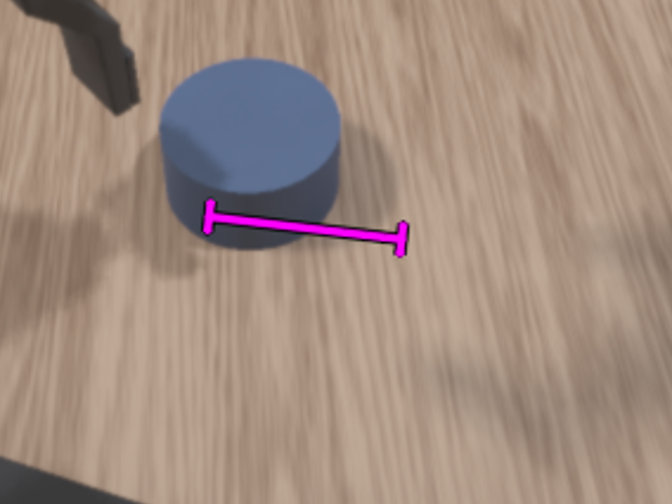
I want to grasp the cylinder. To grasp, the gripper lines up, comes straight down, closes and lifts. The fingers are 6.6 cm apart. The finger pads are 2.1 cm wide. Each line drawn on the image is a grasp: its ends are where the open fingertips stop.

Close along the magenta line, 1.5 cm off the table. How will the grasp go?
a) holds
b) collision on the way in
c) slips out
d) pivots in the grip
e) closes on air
b
